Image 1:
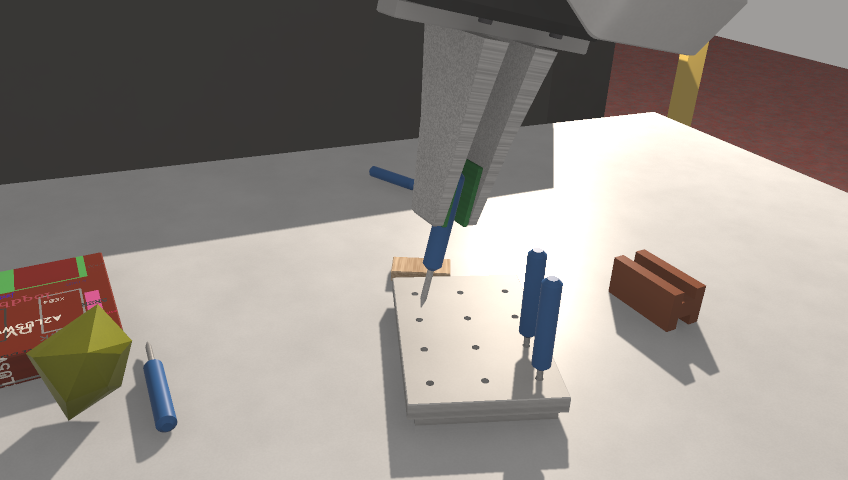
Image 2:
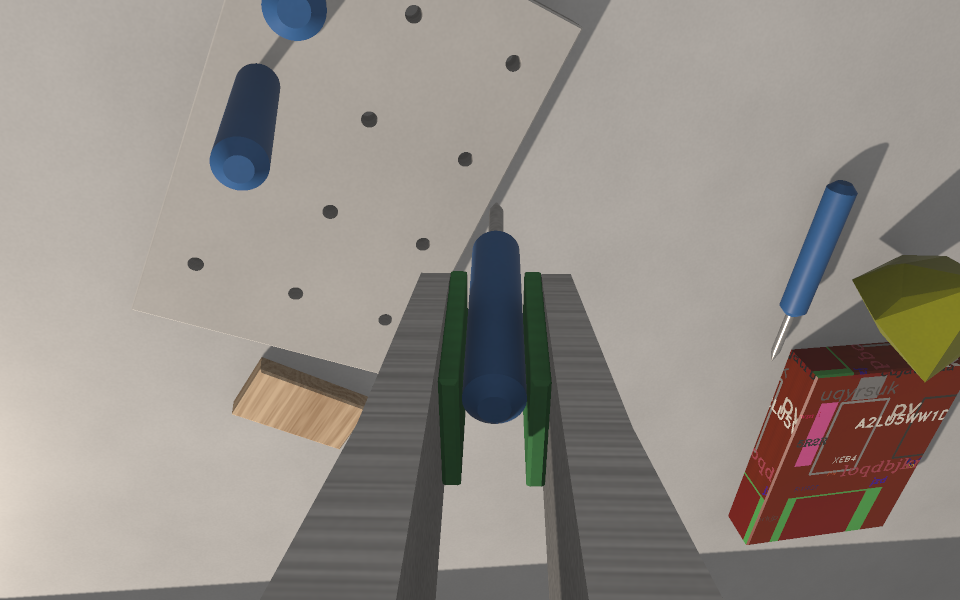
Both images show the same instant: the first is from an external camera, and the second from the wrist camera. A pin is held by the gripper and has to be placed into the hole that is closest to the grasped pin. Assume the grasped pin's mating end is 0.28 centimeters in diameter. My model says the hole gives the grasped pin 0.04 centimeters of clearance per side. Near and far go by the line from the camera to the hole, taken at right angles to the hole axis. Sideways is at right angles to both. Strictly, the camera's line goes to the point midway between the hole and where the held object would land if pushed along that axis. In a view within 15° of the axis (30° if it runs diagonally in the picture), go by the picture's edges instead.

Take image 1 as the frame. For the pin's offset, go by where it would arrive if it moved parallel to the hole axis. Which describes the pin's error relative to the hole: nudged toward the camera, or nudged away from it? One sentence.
It's nudged toward the camera.

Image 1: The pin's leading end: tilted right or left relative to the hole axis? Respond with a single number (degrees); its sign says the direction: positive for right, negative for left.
-11

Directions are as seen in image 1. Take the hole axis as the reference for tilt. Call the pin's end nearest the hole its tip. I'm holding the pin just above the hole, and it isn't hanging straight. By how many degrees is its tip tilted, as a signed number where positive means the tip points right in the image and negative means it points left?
-11°

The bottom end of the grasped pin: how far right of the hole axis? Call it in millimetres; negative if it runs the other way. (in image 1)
-2.0

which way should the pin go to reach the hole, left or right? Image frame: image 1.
right

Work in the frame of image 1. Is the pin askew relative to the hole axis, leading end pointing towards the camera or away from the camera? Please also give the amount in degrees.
6° towards

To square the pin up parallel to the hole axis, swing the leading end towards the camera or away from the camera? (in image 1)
away
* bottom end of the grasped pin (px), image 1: (421,307)
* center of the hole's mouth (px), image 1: (424,349)
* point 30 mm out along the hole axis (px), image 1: (426,292)
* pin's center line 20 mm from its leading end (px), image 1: (431,265)
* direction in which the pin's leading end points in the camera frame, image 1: [-0.22, 0.91, 0.36]
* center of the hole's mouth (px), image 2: (465,159)
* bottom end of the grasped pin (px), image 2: (496,203)
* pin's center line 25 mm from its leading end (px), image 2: (495,264)
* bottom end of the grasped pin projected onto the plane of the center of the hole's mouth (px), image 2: (474,160)
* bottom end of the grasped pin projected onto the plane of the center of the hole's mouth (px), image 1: (419,350)
